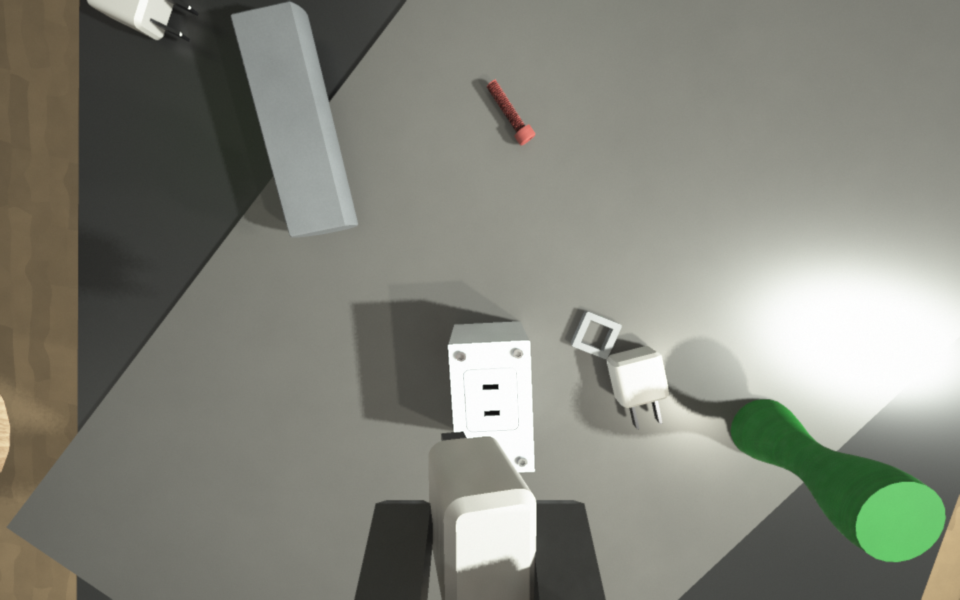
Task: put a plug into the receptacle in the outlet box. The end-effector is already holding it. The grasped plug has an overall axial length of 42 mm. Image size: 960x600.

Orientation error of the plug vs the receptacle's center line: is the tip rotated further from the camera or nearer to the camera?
further
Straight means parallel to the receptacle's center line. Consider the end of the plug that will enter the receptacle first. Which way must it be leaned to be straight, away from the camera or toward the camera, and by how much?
Toward the camera, 3°
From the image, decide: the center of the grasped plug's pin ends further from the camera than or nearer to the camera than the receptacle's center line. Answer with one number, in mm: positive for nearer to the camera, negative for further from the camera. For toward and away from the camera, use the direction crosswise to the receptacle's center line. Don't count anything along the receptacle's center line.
15
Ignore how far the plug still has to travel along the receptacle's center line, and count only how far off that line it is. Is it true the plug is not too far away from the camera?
Yes
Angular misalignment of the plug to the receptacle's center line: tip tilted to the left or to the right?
left
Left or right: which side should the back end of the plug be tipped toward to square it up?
Left
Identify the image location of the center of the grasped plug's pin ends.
[452, 456]
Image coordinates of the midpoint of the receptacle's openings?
[491, 400]
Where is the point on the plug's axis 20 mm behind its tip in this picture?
[467, 498]
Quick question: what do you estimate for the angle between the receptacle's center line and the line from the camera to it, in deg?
23
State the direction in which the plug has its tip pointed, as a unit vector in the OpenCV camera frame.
[-0.24, -0.10, 0.97]
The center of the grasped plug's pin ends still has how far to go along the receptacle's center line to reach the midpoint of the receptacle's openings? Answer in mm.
75 mm
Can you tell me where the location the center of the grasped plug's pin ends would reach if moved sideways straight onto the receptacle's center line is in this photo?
[498, 507]
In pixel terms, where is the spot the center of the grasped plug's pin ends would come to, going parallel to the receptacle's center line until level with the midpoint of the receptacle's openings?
[463, 368]
